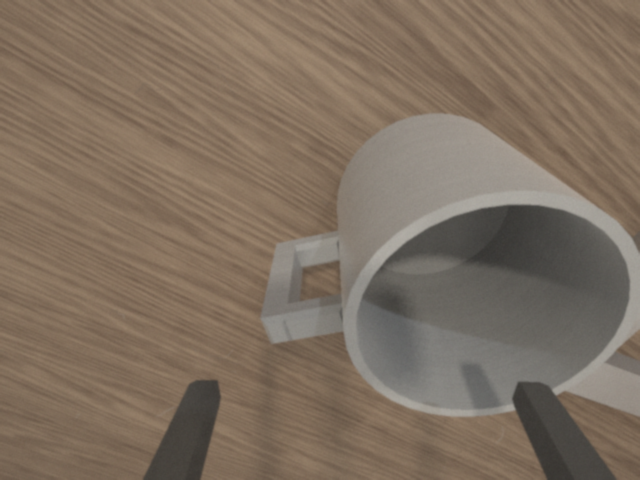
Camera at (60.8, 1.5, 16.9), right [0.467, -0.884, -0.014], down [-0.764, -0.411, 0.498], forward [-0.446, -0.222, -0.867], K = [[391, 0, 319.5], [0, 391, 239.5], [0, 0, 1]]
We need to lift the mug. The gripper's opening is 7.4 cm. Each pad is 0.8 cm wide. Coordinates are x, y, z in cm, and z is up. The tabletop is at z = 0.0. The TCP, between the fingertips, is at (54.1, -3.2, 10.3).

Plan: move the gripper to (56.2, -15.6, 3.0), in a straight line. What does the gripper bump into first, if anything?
The mug

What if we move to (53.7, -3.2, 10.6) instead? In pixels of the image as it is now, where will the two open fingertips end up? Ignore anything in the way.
(209, 411) and (509, 413)

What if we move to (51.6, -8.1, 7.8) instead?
(337, 416) and (543, 418)

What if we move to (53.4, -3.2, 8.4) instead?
(224, 350) and (471, 351)
